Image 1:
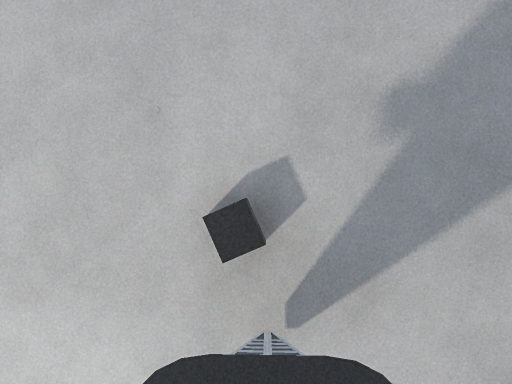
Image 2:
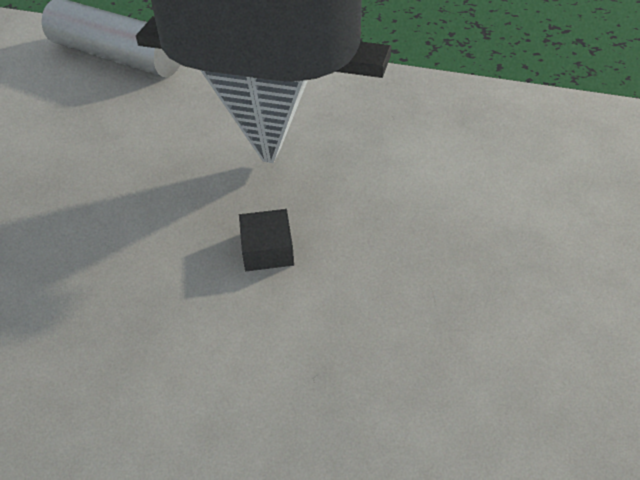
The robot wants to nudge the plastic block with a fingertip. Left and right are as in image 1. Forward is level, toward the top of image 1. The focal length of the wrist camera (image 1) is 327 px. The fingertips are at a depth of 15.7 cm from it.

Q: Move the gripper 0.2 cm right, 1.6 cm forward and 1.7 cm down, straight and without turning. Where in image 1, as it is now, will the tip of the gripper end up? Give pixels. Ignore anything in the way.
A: [272, 299]

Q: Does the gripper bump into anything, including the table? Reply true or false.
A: true

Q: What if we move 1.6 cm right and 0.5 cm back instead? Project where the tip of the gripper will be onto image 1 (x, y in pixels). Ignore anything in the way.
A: [300, 355]

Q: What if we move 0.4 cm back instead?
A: [267, 353]
